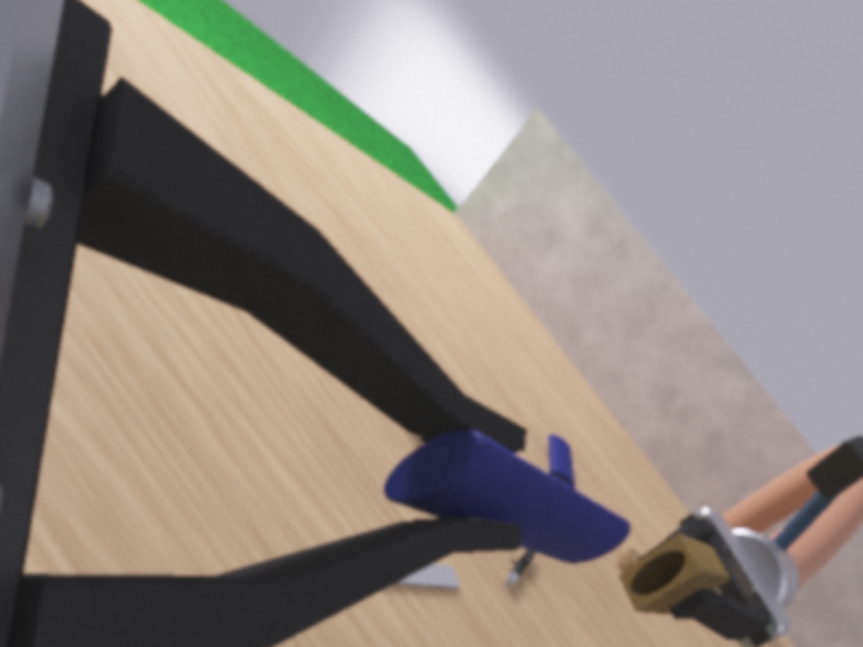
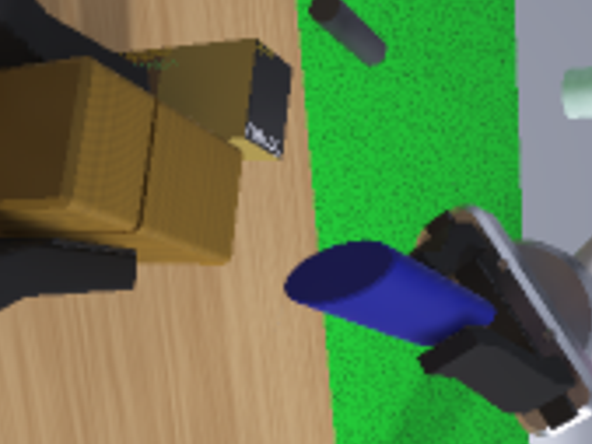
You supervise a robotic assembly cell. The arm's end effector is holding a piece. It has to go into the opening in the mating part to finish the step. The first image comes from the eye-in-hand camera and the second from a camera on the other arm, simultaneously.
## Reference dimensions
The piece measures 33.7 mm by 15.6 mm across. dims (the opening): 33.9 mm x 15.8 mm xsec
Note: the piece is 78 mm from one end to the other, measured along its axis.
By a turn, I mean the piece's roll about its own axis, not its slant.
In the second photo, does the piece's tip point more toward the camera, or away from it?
Toward

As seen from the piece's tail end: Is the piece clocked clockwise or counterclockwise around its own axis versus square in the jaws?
Counterclockwise
